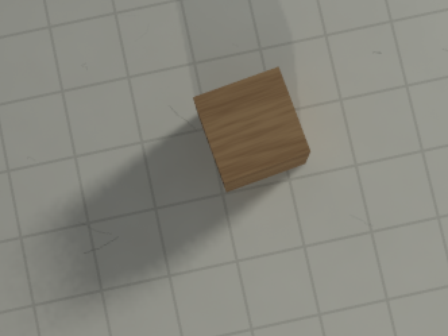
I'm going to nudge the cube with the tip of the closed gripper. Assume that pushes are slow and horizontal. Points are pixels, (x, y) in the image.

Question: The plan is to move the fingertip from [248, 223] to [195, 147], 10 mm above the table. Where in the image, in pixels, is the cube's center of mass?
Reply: [251, 131]

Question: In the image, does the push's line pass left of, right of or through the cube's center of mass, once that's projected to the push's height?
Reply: Left of it

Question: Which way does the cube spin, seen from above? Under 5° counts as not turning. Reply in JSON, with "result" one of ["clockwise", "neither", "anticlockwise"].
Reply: {"result": "clockwise"}
